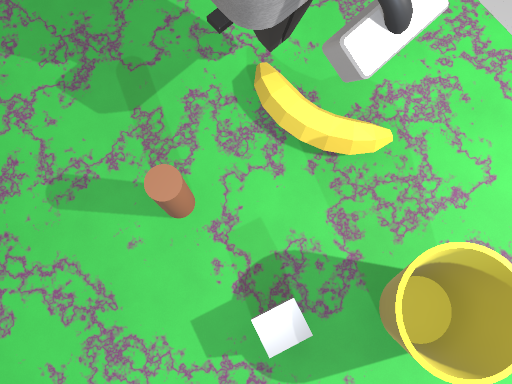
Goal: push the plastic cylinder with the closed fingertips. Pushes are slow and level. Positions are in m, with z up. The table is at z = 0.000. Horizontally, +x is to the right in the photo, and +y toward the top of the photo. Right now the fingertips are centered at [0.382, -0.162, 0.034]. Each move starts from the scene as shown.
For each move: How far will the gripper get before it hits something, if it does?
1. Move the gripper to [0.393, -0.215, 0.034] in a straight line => All the way
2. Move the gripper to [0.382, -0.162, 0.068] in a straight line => All the way
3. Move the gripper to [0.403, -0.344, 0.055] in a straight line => All the way
